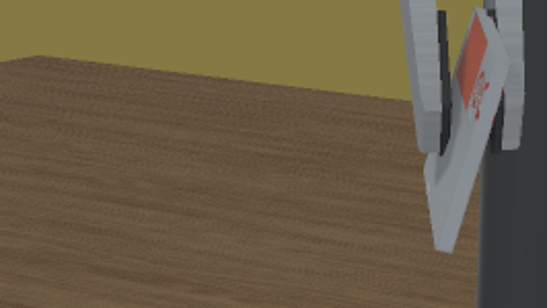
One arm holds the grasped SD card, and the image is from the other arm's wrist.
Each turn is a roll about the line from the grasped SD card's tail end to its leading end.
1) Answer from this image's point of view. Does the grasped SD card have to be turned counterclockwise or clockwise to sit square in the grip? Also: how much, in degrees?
17 degrees counterclockwise
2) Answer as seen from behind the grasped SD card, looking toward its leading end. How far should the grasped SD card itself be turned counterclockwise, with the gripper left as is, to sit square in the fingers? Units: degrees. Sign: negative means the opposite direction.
-17
